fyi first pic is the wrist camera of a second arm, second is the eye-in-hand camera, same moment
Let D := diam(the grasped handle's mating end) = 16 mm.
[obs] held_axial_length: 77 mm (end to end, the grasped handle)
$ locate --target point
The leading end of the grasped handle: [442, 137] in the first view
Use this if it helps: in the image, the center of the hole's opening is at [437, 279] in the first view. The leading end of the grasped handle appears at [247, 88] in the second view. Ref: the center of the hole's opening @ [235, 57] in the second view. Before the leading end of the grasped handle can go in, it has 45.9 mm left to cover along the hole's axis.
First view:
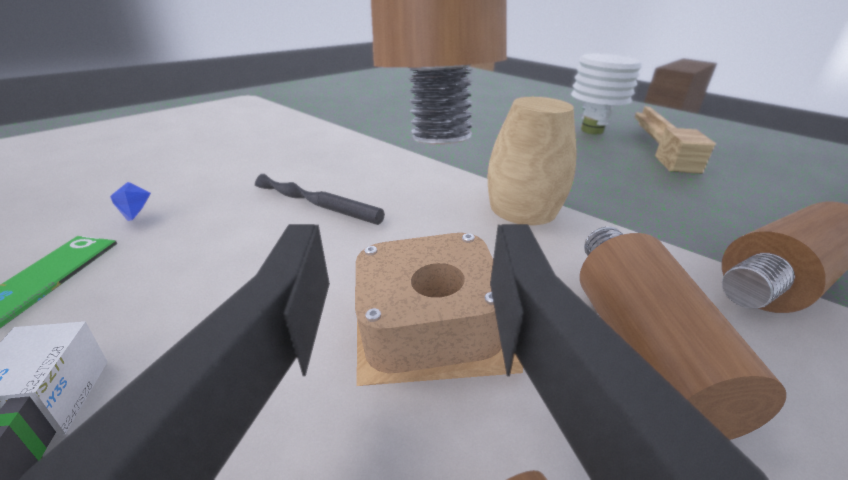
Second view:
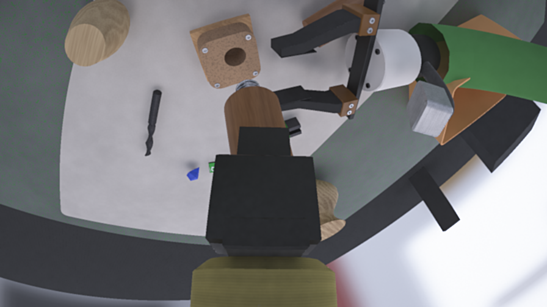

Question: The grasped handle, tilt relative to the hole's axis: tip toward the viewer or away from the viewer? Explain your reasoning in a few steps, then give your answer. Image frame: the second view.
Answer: If it were straight, the grasped handle would be seen about 41° from end-on
It's seen about 38° from end-on
Its rear end leans 41 - 38 = 3° toward the viewer, so its tip points away from the viewer
=> Away

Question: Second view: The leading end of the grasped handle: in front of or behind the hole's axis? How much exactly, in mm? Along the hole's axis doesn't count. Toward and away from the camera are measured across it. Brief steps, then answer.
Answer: The second view: tip at [247, 88], hole at [235, 57]
The first view: tip at [442, 137], hole at [437, 279]
Let g be the gap along the axis, d the offset away from the second view's camera, and s the offset to the right in the second view
s ≈ -0.6 mm
In the second view it looks 21.5 mm out along the axis: 0.54 g + 0.84 d = 21.5
In the first view it looks 36.5 mm out along the axis: 0.78 g - 0.15 d - 0.61 s = 36.5
Solving: g = 45.6 mm, d = -3.7 mm
=> In front, 3.7 mm

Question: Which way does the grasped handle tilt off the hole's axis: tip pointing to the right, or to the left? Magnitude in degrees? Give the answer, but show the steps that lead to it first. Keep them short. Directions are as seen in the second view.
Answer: Tip at [247, 88]
30 mm back along its center line: [254, 122]
If it were straight, that would be at [262, 122]
The difference has a component of 6.7 px to the left
At about 1.87 px/mm, that's 6.7 / 1.87 = 3.6 mm
Its rear end leans asin(3.6 / 30) = 7° that way, so its tip points to the right
=> Right, 7°
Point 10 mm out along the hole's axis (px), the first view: [435, 254]
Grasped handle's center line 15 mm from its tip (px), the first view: [440, 76]
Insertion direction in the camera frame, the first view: [0.07, 0.83, 0.55]
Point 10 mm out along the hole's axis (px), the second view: [238, 63]
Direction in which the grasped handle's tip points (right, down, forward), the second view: [-0.19, -0.80, 0.57]
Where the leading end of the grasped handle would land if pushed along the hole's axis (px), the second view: [232, 53]
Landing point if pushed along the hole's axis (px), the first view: [448, 275]
